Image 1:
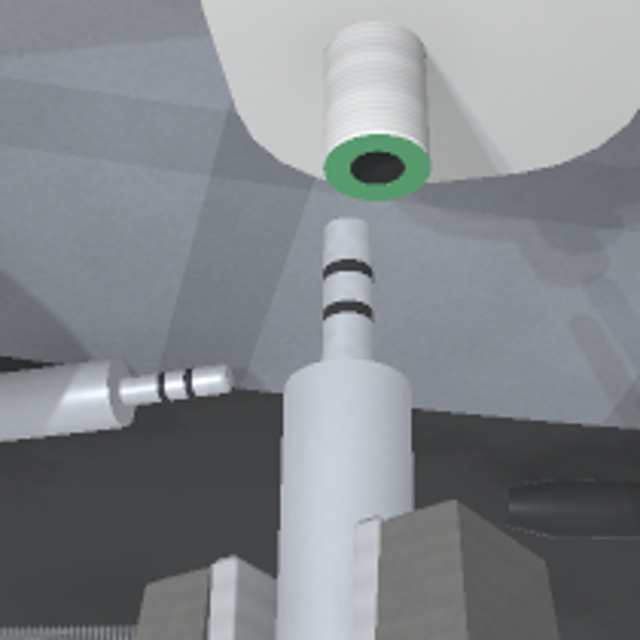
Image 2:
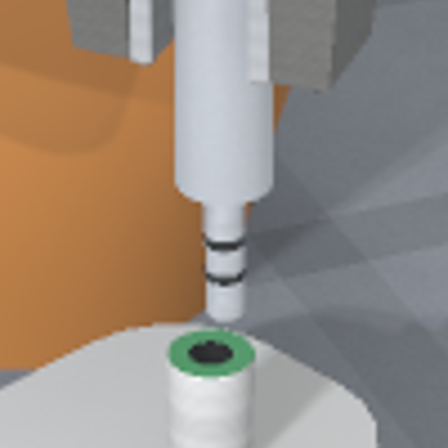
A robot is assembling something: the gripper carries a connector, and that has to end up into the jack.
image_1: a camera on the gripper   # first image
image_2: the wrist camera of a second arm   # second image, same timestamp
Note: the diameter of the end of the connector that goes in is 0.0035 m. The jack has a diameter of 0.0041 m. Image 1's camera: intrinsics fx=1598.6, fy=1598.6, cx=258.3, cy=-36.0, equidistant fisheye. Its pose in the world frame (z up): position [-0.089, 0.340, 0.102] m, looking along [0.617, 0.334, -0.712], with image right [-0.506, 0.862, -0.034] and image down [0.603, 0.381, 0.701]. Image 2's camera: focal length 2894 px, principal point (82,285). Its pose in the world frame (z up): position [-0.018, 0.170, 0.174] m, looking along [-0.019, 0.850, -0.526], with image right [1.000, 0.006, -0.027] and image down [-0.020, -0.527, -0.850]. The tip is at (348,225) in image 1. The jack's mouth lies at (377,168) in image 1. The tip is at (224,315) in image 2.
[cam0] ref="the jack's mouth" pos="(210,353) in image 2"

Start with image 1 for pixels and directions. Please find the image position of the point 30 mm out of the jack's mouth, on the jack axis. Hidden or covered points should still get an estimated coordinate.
(382,533)
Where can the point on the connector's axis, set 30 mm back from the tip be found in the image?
(345,608)
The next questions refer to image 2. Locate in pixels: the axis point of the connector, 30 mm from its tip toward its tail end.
(223,17)
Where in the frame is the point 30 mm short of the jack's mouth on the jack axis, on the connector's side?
(209,62)
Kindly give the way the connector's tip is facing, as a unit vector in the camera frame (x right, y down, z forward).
[0.03, 0.85, 0.53]
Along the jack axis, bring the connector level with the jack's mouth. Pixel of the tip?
(224,364)
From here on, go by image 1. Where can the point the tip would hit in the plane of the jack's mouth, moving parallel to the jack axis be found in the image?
(348,168)
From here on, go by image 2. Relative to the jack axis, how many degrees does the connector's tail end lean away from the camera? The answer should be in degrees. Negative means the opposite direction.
0
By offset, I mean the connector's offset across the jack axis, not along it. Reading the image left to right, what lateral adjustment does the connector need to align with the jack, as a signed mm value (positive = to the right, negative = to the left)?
-1.3 mm
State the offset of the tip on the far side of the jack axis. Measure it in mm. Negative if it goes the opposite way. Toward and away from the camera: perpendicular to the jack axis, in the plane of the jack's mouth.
-1.8
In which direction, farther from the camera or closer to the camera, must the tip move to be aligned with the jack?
farther
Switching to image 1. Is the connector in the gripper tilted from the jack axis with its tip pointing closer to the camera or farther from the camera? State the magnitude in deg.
0°
